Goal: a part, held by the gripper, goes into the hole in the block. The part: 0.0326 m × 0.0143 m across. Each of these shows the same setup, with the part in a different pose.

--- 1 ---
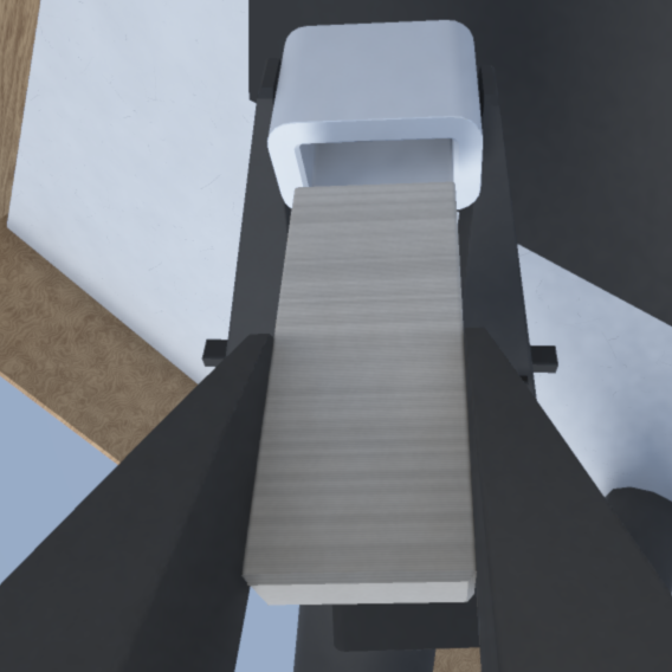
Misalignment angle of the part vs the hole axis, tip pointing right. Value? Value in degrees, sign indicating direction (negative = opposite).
0
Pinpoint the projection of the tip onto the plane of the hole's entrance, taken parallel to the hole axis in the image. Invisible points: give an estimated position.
[378, 170]

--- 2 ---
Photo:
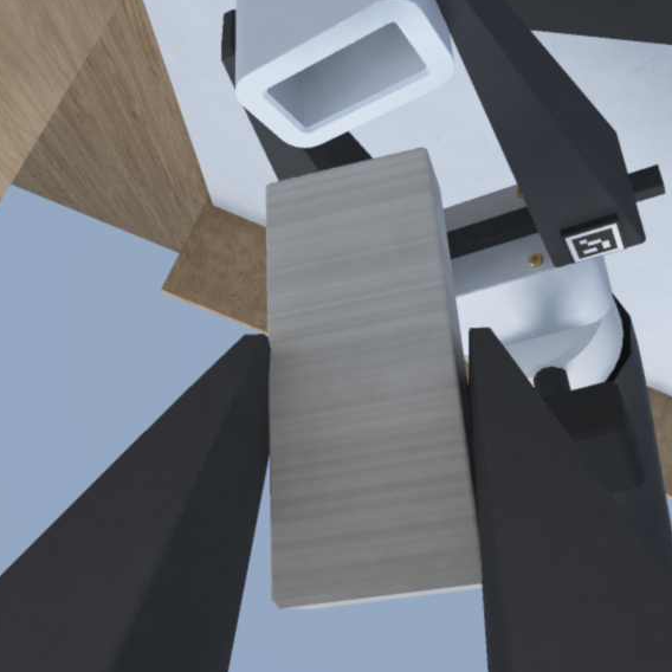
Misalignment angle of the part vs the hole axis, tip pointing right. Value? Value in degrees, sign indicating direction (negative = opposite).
0
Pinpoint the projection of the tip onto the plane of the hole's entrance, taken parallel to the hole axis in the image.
[346, 82]

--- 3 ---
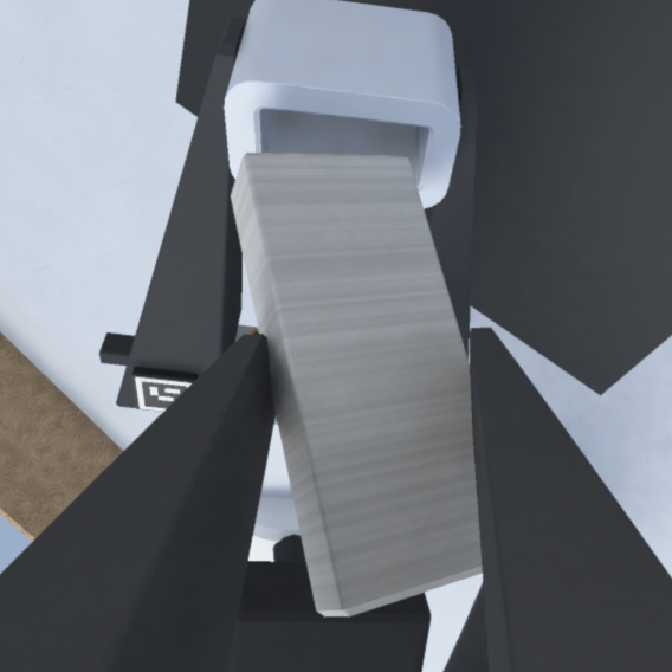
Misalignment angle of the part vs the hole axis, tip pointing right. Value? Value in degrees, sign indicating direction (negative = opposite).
-18
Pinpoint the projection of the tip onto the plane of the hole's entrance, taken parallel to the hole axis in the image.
[322, 149]

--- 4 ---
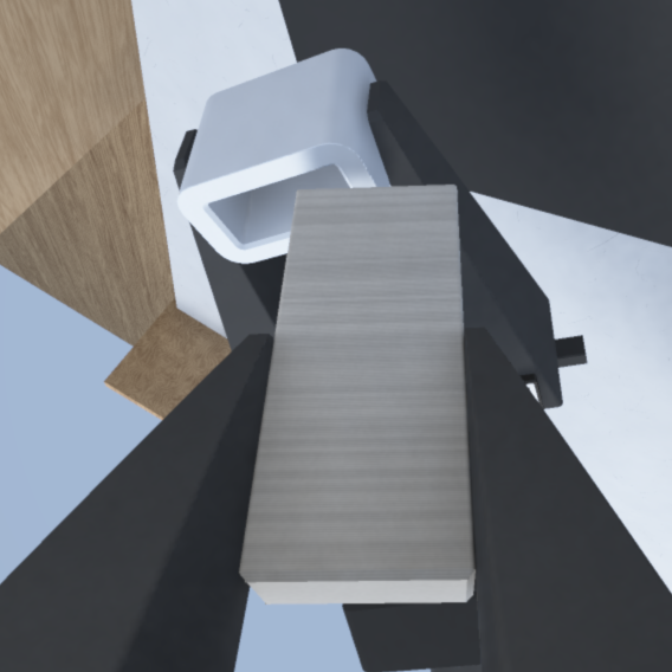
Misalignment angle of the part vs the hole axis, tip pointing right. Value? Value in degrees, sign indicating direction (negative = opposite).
0
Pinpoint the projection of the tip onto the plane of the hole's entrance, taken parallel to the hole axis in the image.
[380, 181]

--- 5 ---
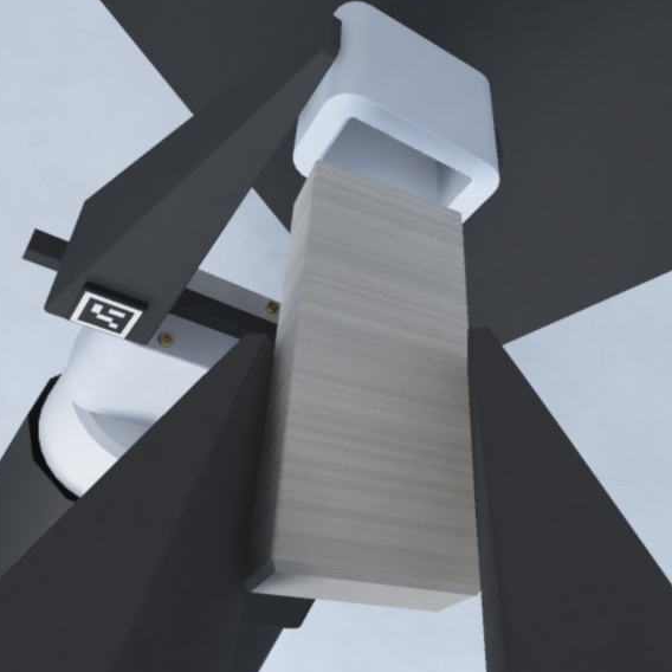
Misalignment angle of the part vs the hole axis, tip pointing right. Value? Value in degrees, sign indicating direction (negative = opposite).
0
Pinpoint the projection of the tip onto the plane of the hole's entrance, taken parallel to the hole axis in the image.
[380, 152]

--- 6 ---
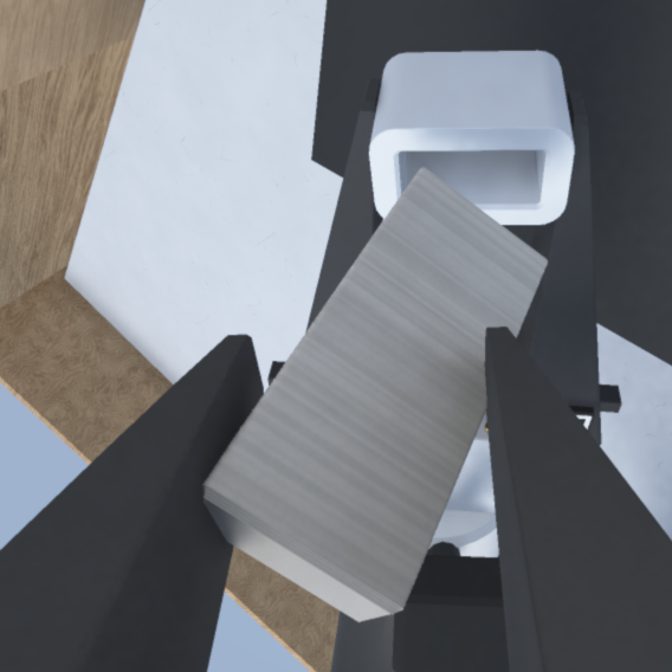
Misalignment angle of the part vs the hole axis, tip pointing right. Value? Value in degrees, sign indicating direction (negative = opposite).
19
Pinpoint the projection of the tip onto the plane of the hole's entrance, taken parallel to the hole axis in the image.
[471, 180]

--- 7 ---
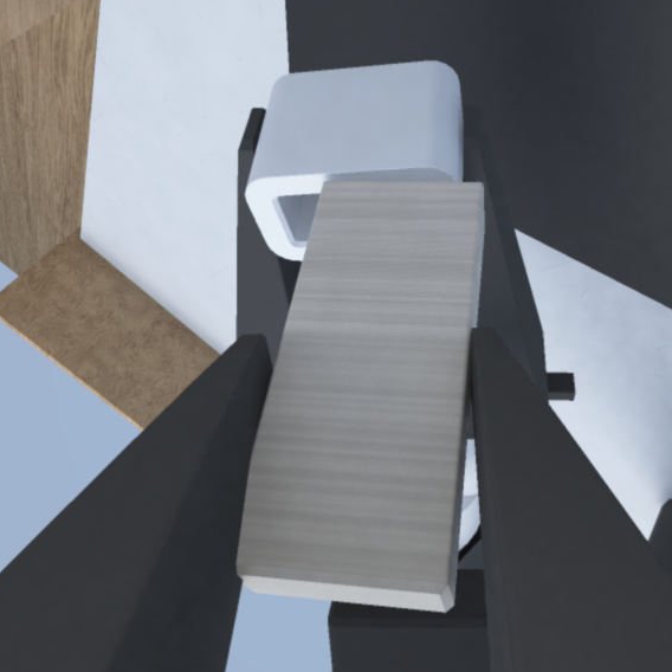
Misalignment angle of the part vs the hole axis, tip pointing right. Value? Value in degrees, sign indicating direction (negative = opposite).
4
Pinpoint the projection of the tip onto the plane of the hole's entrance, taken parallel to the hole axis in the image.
[406, 198]

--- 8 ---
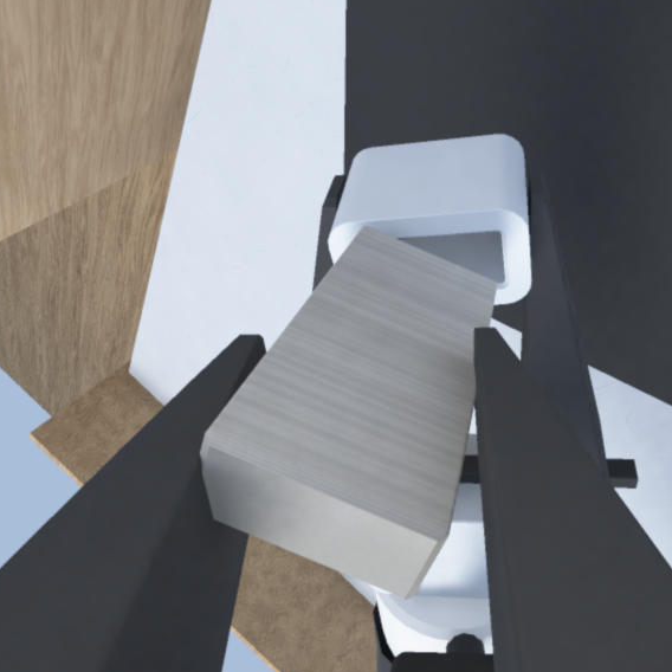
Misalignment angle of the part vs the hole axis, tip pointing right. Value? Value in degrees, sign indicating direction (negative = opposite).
7
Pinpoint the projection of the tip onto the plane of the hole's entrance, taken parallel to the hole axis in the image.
[422, 267]
